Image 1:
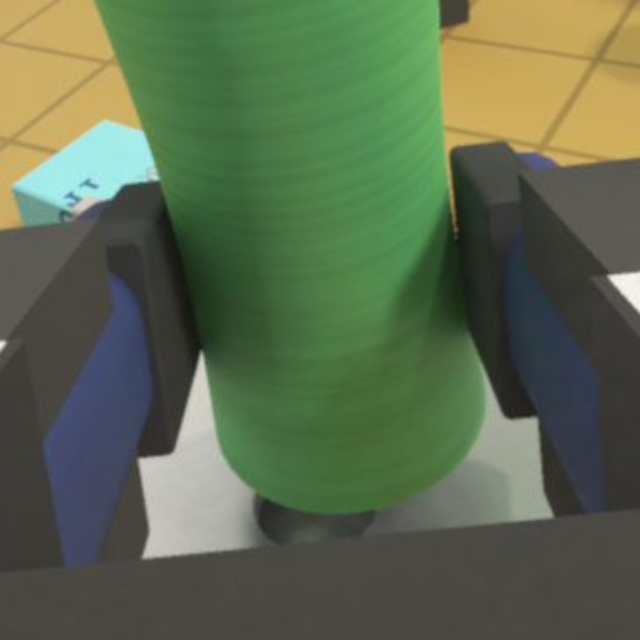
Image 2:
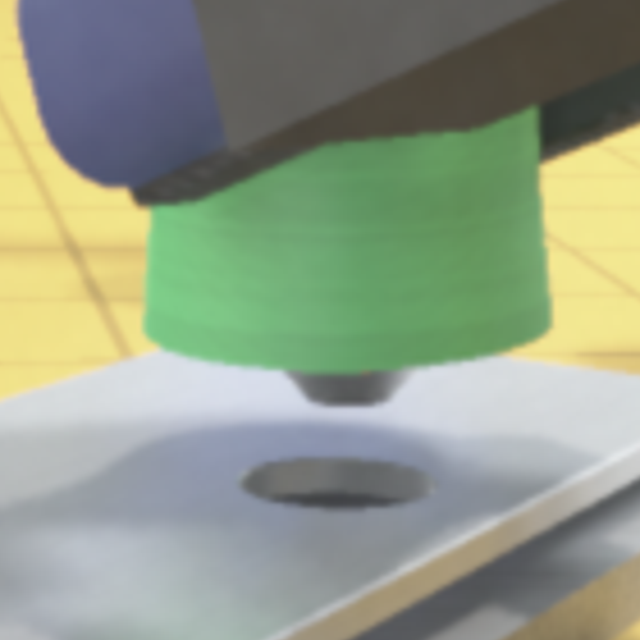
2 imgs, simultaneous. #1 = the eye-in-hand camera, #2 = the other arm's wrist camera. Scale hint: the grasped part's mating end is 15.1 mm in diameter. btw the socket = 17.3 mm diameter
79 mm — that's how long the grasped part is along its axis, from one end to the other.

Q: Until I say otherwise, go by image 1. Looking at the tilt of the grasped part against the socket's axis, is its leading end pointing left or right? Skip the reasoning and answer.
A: Right
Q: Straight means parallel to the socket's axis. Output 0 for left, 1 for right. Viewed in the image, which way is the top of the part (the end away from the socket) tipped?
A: 0
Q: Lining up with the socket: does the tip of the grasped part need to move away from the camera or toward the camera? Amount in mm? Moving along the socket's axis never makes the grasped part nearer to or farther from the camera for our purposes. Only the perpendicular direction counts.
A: 5.3 mm toward
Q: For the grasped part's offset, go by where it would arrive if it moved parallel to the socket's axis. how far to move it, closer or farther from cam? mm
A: closer, 5.3 mm
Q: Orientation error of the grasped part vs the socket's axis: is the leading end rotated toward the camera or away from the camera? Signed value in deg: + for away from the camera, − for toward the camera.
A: -1
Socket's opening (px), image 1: (315, 500)
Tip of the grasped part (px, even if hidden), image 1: (355, 436)
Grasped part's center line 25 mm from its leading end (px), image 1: (330, 302)
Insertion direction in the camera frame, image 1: [0.12, 0.81, 0.57]
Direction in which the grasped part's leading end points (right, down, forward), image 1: [0.16, 0.82, 0.55]
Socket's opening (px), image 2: (337, 482)
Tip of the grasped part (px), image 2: (350, 396)
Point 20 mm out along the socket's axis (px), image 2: (343, 260)
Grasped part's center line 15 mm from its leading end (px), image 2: (347, 235)
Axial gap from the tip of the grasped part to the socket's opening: 5.8 mm
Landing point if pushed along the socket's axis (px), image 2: (349, 458)
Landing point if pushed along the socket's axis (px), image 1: (359, 463)
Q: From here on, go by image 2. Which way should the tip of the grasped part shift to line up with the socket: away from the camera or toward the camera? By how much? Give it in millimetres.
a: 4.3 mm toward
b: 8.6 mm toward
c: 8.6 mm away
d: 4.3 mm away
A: b
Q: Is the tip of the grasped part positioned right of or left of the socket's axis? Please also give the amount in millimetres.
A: 1.0 mm right
